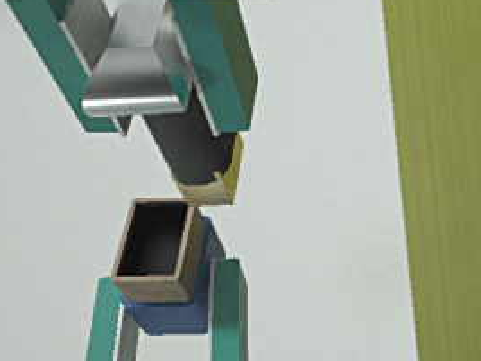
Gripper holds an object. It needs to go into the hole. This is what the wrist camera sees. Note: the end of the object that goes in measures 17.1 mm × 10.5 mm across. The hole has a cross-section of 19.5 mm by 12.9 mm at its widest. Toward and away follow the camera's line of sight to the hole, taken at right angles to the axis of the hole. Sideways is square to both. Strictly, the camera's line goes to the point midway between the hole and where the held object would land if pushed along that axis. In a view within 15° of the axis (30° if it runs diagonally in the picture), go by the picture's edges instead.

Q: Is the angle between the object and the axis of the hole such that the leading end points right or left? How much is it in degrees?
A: right, 3.0°
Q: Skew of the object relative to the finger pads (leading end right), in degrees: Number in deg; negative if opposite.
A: +3.6
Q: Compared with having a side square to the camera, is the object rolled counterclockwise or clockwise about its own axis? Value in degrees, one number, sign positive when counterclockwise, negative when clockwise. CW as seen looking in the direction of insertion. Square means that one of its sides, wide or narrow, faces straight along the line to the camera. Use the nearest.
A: -30.7
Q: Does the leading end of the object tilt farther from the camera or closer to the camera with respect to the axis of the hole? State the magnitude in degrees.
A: closer, 2.1°
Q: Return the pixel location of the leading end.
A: (218, 175)
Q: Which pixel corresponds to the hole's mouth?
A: (154, 237)
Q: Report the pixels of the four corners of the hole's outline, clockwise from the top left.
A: (137, 204), (187, 203), (172, 273), (119, 273)
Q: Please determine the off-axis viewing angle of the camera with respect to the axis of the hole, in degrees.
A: 33.8°
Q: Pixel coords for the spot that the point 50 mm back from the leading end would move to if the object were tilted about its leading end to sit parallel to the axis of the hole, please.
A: (159, 29)
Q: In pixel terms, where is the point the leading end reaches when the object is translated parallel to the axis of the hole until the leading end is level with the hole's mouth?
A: (233, 214)
